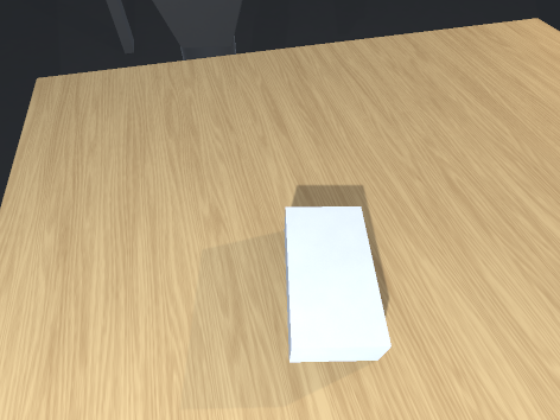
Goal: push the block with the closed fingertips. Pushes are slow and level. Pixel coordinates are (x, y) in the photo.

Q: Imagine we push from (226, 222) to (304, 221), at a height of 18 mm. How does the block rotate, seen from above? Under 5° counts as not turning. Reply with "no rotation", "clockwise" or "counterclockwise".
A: clockwise
